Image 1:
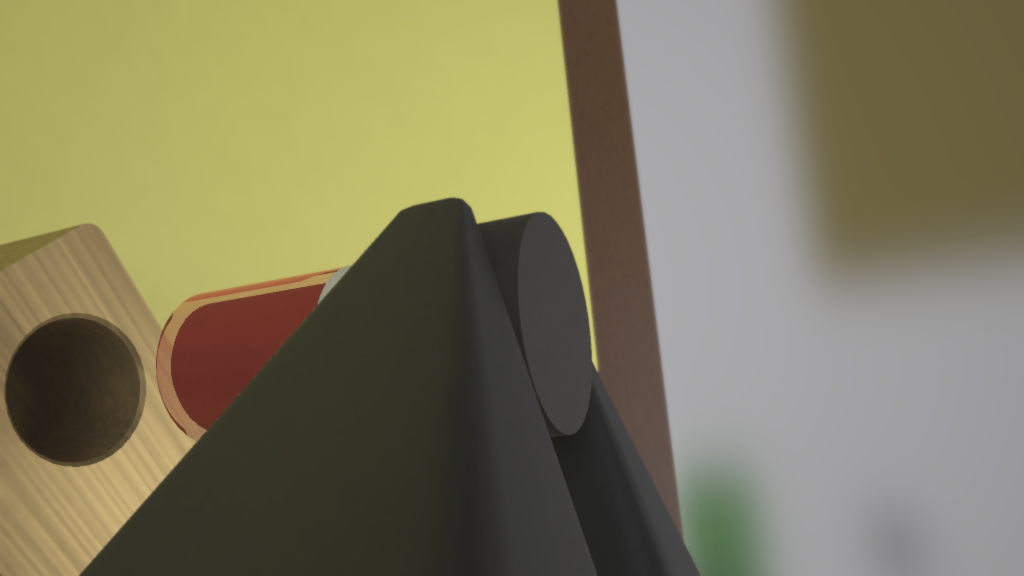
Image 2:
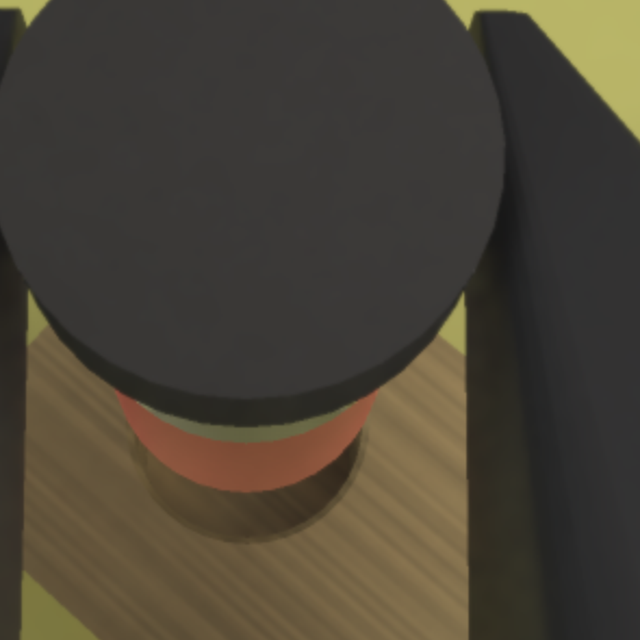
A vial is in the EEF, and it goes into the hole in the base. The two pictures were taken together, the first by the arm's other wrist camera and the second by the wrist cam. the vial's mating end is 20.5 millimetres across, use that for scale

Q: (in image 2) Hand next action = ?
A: It's lined up and straight, so guide it straight in.
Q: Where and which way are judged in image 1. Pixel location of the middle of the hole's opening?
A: [82, 388]
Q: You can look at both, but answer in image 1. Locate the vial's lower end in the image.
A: [213, 368]
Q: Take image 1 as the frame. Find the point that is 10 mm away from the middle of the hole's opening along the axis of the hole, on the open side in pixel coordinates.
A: [132, 381]
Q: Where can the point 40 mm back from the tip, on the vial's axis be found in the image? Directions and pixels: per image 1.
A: [484, 331]
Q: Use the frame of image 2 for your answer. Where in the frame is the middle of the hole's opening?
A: [248, 417]
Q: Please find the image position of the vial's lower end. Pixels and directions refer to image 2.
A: [247, 357]
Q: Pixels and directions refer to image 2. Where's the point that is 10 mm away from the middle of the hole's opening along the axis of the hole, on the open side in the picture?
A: [248, 397]
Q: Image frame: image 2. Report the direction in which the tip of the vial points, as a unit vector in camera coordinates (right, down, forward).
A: [-0.03, 0.36, 0.93]
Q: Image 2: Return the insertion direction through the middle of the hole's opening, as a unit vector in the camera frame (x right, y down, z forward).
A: [-0.03, 0.36, 0.93]
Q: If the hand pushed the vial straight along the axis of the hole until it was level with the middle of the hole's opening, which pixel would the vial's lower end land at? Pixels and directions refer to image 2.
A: [247, 415]
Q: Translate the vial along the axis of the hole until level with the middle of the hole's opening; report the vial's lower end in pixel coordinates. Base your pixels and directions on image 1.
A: [82, 386]
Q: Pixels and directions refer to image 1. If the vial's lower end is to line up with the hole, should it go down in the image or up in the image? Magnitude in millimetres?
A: down, 0.3 mm
